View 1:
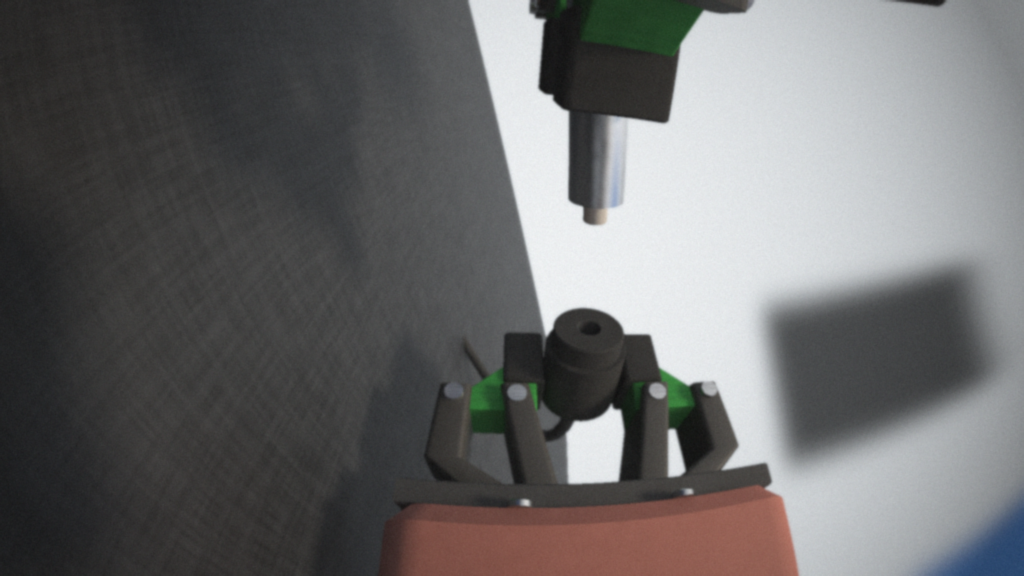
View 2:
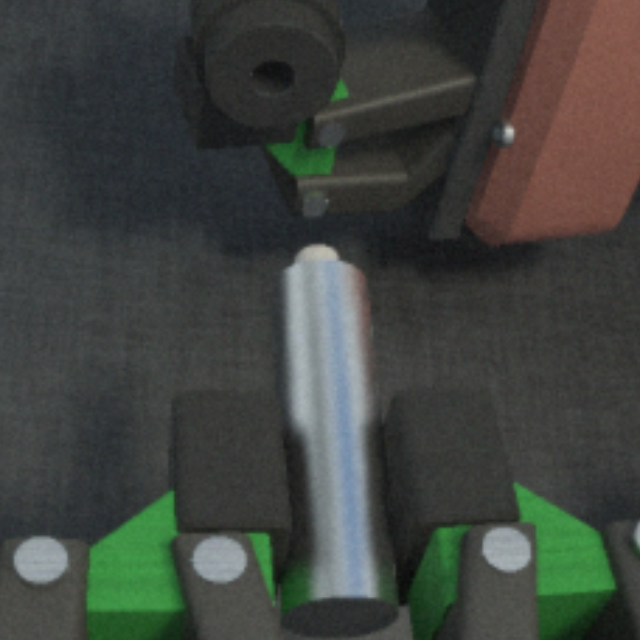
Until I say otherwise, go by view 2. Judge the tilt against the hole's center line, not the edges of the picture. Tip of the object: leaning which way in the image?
Right

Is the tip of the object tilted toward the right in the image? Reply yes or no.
yes

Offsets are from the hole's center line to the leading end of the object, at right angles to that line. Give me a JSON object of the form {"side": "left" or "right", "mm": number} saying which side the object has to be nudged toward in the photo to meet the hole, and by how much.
{"side": "left", "mm": 2.3}

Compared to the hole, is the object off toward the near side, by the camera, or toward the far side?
Toward the far side, 3.9 mm.

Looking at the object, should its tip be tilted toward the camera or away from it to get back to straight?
away

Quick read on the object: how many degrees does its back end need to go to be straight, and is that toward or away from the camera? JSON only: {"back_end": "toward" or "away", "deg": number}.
{"back_end": "toward", "deg": 3}

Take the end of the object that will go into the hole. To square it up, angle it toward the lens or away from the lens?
Away from the lens
